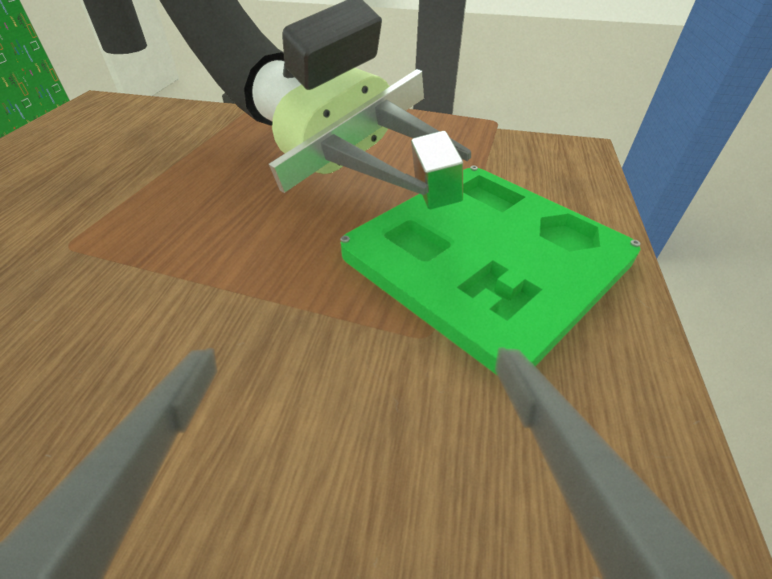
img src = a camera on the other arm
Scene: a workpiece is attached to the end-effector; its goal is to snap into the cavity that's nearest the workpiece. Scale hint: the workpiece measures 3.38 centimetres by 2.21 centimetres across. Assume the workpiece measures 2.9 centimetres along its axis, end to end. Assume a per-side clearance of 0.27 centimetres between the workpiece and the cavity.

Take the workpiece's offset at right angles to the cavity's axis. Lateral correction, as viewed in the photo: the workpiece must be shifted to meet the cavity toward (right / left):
Left
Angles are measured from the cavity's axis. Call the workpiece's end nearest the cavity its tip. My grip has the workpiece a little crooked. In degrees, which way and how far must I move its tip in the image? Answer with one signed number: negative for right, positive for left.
8°
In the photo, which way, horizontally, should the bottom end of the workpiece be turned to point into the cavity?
Left
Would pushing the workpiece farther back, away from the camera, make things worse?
Yes
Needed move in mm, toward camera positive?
14 mm
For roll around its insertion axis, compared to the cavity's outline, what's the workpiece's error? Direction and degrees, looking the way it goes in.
Clockwise 32°
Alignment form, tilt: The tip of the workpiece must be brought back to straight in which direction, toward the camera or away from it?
The tip must be brought back 8° toward the camera.
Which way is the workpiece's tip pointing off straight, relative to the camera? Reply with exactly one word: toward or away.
away
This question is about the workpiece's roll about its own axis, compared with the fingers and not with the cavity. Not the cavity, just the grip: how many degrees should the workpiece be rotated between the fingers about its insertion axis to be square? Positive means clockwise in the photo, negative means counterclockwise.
-32°
